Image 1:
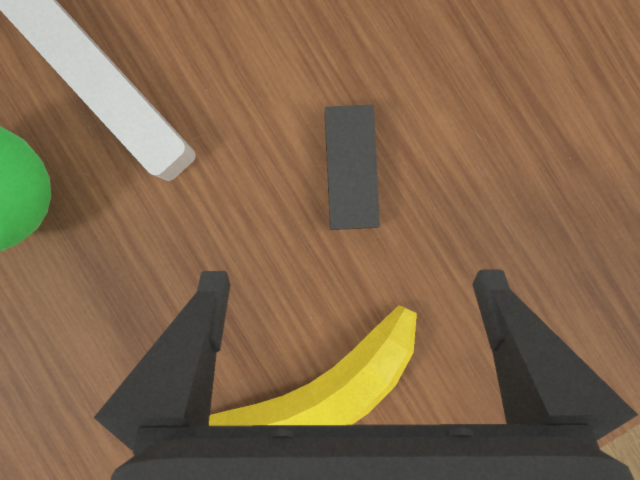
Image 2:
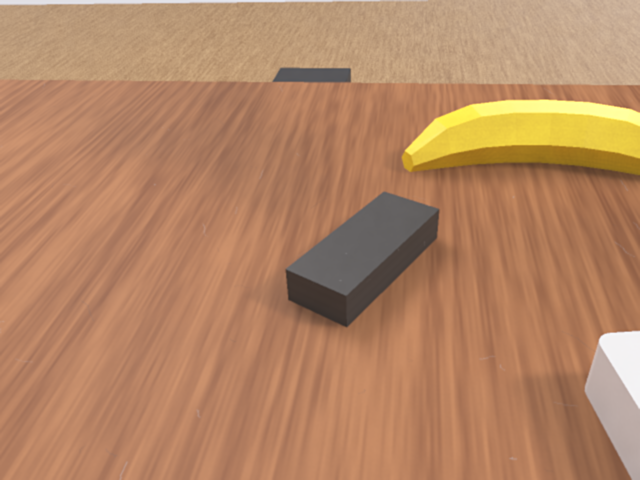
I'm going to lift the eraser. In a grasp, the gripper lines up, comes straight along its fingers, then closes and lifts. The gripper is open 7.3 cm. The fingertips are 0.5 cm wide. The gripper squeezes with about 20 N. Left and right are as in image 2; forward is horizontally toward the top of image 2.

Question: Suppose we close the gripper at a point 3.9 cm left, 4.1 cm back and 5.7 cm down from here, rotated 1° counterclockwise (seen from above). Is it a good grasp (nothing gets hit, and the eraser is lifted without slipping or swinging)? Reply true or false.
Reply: false
